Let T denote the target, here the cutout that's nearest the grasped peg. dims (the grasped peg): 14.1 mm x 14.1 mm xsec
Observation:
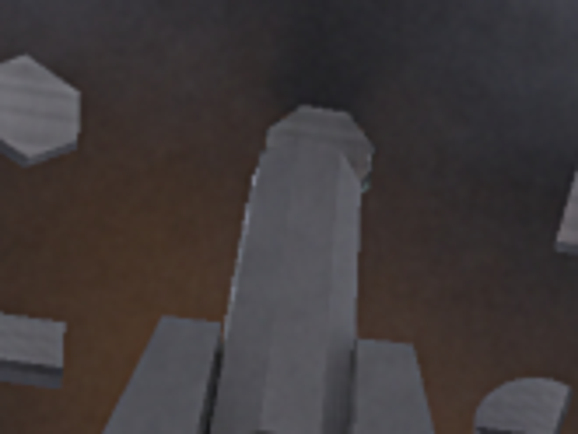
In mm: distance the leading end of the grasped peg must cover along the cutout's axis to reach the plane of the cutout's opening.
13.1 mm

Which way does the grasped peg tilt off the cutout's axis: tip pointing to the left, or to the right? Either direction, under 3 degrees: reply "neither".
neither

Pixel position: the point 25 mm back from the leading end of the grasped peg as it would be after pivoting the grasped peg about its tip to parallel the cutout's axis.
(294, 285)

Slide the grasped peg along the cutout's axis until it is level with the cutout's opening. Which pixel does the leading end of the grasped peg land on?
(310, 144)

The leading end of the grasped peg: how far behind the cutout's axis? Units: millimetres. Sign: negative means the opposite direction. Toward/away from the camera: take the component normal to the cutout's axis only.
-2.2

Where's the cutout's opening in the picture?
(317, 159)

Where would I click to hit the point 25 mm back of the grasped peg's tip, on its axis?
(294, 285)

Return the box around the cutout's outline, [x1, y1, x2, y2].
[263, 108, 372, 207]

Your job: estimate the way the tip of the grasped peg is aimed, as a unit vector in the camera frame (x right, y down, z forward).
[0.01, -0.58, 0.82]

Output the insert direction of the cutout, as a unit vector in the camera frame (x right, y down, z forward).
[0.01, -0.58, 0.82]

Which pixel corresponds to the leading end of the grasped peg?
(305, 187)

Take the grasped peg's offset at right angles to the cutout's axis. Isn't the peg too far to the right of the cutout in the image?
No

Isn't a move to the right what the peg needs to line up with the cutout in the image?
Yes
